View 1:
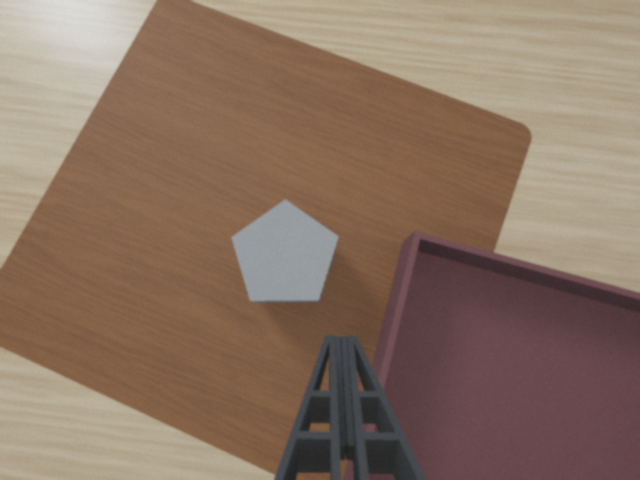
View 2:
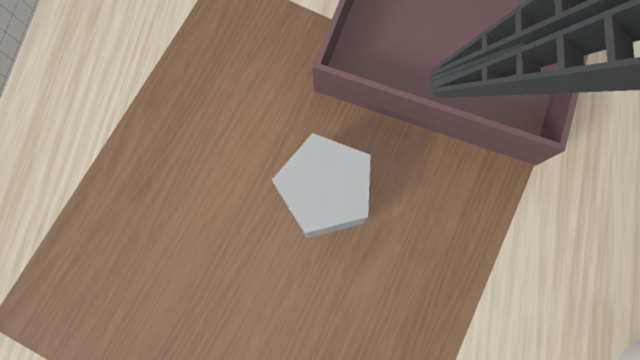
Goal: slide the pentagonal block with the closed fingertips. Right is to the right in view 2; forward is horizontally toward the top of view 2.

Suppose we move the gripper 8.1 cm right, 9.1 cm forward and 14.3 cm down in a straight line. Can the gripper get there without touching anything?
No
